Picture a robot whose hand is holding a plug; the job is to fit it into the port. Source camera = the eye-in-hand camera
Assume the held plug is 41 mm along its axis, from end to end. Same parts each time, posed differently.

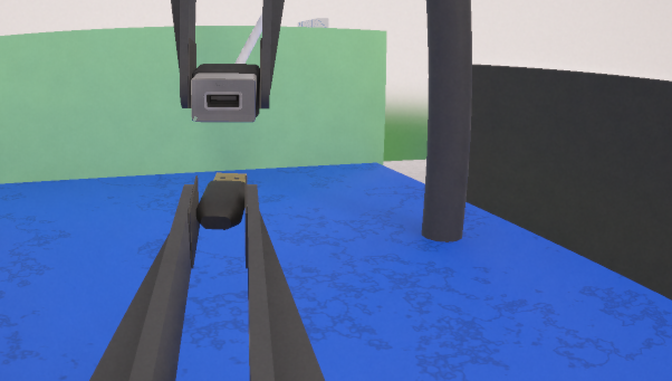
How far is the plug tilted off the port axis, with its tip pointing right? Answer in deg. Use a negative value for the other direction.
4
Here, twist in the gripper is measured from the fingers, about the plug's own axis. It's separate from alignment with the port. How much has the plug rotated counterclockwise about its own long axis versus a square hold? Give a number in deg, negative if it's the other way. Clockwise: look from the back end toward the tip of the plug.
0
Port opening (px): (223, 100)
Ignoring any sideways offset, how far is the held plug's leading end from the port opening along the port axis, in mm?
Can't tell exactly when looking along the axis: roughly 0 to 11 mm. A side view would settle it.

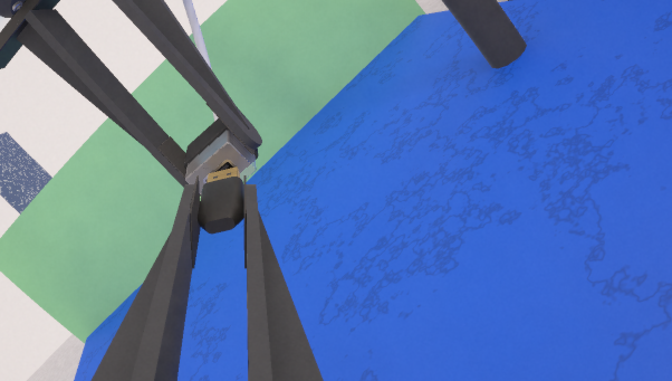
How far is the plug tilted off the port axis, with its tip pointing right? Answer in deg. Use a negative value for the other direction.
2
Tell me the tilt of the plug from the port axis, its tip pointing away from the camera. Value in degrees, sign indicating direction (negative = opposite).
4
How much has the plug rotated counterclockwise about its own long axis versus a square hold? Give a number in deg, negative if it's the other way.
15
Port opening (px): (220, 175)
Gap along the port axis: 2.5 mm

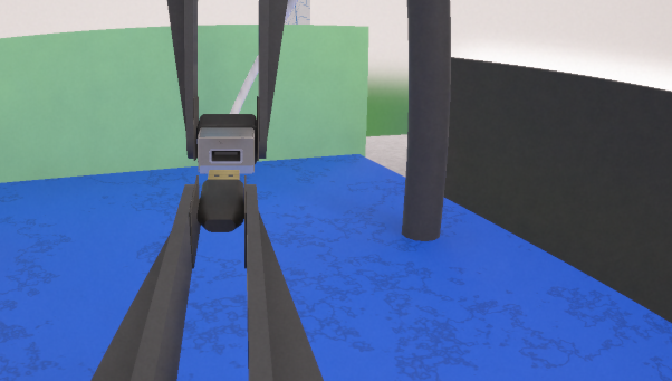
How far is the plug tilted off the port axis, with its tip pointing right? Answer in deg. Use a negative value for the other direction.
0
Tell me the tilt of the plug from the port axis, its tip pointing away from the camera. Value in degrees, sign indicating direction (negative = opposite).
0
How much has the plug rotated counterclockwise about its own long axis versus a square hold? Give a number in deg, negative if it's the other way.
0
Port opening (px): (225, 156)
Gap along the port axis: 20.8 mm

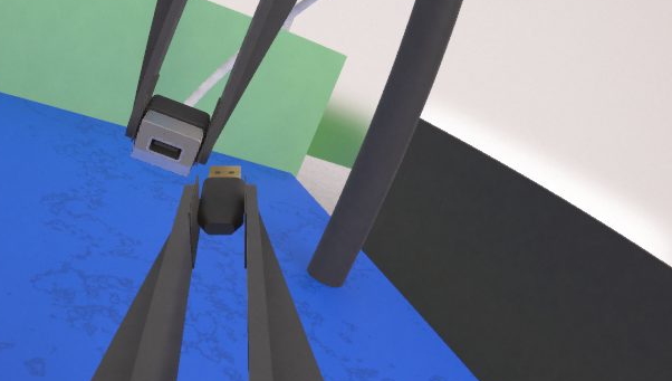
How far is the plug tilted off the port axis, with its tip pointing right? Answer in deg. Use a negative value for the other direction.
0
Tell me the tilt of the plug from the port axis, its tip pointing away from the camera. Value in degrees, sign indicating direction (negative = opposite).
-3
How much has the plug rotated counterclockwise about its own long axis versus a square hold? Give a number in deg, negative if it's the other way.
0
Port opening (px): (165, 149)
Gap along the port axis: 1.4 mm

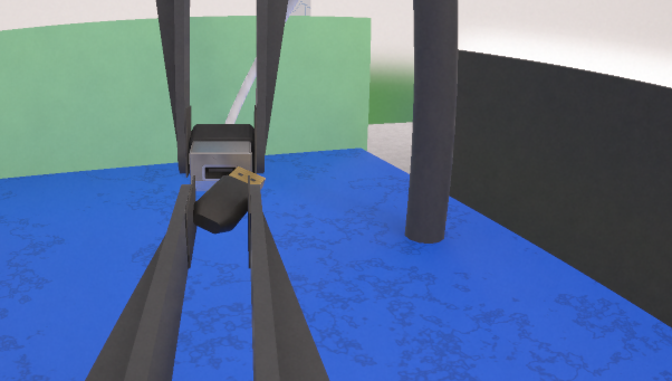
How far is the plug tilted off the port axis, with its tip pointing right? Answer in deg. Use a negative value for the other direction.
21
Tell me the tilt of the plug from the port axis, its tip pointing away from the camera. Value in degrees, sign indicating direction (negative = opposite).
1
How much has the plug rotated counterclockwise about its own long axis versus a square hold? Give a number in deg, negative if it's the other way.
-16
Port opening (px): (220, 172)
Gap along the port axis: 3.5 mm

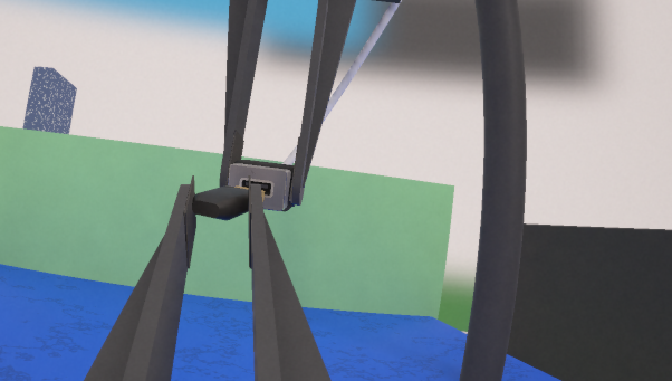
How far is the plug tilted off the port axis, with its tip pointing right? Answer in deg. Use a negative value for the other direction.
9
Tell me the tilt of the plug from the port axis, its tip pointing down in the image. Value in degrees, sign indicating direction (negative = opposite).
-3
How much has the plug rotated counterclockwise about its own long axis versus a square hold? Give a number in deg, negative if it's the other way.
-8
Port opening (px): (256, 187)
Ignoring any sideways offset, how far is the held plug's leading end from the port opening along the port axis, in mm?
Can't tell exactly when looking along the axis: roughly 0 to 22 mm. A side view would settle it.

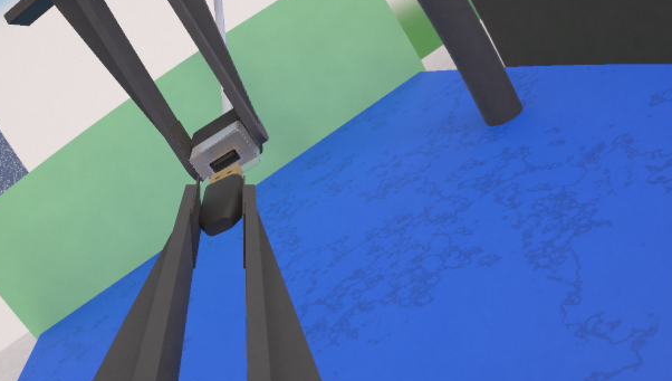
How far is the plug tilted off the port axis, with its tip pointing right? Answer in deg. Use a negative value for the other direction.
2
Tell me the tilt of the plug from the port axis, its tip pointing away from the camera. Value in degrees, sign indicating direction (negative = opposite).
-2
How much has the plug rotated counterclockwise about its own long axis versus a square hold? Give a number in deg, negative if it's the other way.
27
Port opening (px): (224, 161)
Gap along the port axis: 7.9 mm

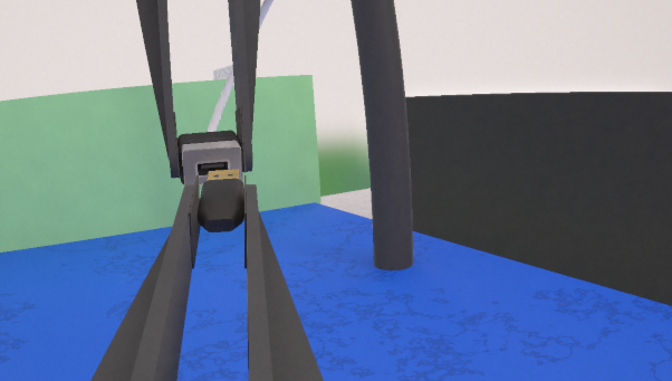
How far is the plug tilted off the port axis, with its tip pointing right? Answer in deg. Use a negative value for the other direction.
8
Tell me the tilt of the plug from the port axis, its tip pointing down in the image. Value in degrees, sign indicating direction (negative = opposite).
-8
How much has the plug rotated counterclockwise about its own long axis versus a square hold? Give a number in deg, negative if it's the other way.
4
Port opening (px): (212, 168)
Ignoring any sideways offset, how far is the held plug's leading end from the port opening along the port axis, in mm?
Can't tell exactly when looking along the axis: roughly 0 to 20 mm. A side view would settle it.
